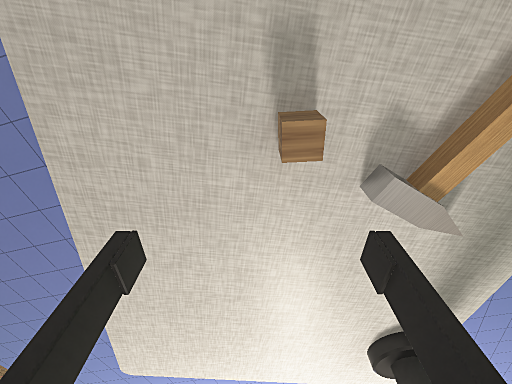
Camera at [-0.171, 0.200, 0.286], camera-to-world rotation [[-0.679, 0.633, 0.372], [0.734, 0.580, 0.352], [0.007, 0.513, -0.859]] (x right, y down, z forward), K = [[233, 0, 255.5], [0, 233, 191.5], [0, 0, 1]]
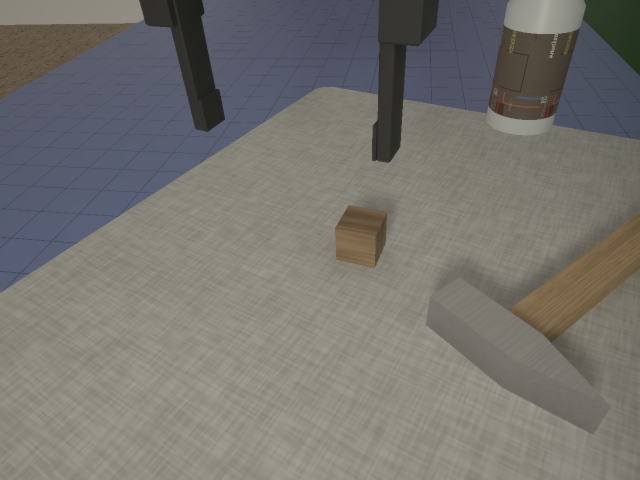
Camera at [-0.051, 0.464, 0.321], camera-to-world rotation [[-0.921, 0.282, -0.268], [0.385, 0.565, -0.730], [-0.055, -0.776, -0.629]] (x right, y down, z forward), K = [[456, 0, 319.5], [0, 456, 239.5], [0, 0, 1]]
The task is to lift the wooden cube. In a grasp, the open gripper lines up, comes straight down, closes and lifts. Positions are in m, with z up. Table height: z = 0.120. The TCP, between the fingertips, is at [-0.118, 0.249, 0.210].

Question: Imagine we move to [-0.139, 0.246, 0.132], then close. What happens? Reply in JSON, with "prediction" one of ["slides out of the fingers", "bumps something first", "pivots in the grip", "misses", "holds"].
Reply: {"prediction": "holds"}
